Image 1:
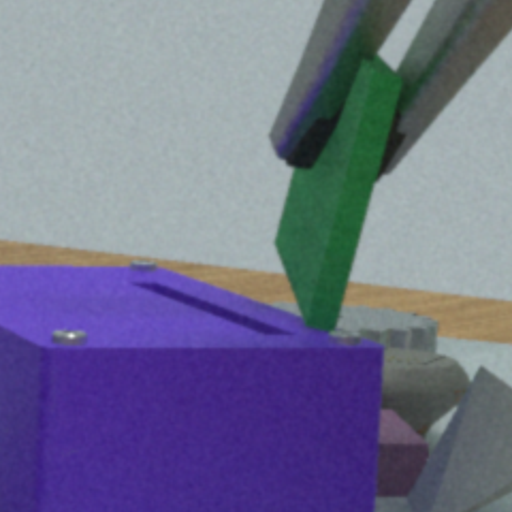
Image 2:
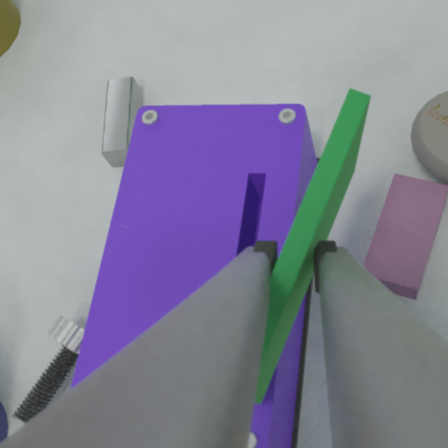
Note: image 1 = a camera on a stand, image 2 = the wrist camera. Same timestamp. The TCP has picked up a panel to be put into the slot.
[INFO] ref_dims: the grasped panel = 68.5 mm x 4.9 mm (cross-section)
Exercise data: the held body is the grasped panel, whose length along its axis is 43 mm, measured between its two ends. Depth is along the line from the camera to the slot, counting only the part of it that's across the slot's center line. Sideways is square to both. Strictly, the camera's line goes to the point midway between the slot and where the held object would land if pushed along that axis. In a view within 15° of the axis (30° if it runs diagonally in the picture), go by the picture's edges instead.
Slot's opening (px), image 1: (205, 306)
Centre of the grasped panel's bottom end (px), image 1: (301, 285)
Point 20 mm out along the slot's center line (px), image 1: (211, 191)
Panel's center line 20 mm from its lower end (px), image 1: (330, 175)
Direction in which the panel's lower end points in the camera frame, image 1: [-0.25, 0.95, 0.19]
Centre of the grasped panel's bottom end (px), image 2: (301, 279)
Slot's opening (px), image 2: (242, 279)
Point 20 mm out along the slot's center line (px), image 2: (223, 250)
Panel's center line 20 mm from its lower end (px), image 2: (301, 261)
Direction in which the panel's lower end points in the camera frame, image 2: [0.01, 0.24, 0.97]
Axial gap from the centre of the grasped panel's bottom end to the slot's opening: 3.9 mm
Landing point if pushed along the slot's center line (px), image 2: (303, 284)
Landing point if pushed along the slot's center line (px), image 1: (300, 307)
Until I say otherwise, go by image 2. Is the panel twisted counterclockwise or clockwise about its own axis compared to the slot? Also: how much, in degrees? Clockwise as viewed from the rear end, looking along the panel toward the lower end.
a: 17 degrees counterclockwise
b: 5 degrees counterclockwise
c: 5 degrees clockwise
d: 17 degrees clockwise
d
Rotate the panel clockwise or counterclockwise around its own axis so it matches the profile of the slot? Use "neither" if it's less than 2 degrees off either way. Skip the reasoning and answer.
Counterclockwise
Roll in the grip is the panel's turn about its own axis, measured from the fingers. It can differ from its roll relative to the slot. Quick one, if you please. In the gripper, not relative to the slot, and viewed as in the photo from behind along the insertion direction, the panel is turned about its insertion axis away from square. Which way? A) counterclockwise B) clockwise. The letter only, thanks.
B
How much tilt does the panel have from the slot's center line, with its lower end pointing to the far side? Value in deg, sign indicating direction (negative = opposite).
12
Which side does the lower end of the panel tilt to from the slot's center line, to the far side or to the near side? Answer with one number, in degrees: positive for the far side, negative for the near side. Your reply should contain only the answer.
12
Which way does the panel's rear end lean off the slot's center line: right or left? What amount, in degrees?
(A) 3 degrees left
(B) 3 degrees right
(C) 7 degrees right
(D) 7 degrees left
B
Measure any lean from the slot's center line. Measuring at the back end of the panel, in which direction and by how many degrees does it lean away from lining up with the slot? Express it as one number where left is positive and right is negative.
-3°
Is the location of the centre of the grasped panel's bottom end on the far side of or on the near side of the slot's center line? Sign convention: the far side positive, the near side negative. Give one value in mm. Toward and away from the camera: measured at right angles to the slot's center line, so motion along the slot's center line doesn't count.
-9.8
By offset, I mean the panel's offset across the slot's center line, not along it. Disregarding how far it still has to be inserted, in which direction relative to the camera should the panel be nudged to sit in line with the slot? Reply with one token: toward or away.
away
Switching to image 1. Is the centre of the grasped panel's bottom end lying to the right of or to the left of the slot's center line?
Right
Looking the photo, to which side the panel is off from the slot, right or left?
Right
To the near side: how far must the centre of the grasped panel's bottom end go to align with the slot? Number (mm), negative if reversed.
5.9
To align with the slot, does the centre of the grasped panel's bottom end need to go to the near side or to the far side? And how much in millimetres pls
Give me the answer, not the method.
5.9 mm to the near side
